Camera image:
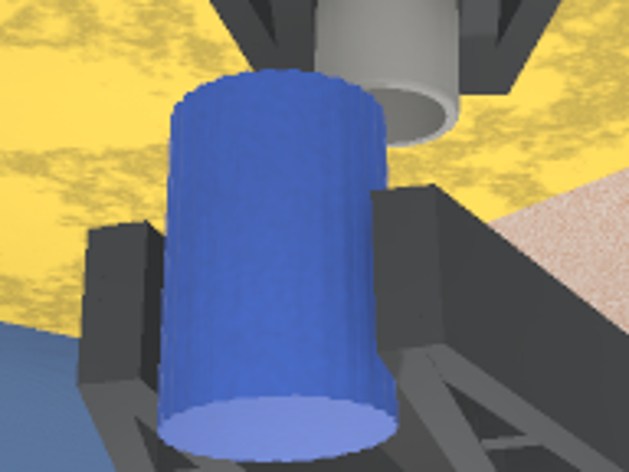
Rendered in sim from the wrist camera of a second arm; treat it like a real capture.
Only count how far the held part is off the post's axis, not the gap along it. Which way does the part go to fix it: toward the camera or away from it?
Away from the camera, 1.9 mm.

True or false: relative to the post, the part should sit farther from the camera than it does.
True

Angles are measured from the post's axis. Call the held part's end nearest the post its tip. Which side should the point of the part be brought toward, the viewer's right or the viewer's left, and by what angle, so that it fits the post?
The viewer's right, 2.6°

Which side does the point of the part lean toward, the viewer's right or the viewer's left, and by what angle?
The viewer's left, 2.6°

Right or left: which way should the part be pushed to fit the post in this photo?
It should be pushed to the right.

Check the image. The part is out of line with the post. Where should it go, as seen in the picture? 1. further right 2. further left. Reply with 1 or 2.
1

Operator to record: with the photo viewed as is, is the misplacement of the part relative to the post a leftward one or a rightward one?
Leftward
